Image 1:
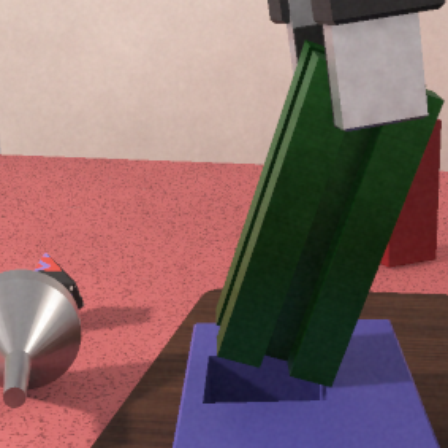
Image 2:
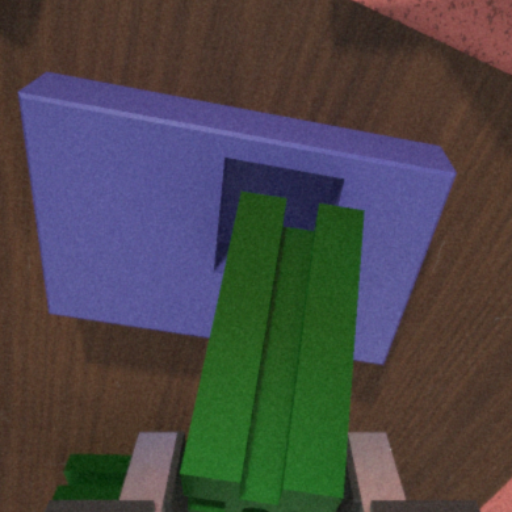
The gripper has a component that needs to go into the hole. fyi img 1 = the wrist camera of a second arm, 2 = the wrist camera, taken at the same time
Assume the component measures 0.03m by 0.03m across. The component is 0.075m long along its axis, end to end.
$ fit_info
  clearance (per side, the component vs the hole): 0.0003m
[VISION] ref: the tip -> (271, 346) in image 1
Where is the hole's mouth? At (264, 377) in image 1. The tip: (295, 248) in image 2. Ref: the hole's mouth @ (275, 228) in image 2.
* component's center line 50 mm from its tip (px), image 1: (335, 167)
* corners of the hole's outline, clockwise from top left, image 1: (208, 356), (320, 353), (328, 400), (202, 403)
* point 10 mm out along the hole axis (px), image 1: (264, 340)
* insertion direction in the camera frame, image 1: [0.02, 0.94, 0.33]
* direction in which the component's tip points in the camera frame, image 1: [-0.32, 0.88, 0.35]
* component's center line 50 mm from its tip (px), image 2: (271, 410)
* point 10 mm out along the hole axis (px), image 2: (274, 244)
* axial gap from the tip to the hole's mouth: 6.1 mm
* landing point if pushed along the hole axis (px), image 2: (295, 238)
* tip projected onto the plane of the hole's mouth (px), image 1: (271, 367)
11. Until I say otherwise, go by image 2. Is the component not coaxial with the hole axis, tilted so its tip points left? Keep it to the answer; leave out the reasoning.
no
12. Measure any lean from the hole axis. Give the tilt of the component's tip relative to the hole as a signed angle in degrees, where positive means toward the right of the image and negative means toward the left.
+6°
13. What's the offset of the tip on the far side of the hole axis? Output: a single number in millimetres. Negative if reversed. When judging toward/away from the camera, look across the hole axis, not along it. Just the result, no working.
+2.8
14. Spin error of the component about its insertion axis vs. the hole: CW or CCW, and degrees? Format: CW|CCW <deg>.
CCW 3
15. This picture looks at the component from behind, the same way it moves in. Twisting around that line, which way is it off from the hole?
Counterclockwise.
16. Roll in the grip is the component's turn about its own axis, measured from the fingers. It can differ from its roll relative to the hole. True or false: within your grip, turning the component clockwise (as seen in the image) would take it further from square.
True
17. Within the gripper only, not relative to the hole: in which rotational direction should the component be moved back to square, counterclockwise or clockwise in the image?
Counterclockwise
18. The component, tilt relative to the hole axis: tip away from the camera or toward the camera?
toward
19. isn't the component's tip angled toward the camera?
yes
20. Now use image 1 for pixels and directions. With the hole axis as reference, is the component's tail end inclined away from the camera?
no
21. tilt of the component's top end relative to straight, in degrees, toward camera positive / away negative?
+3°
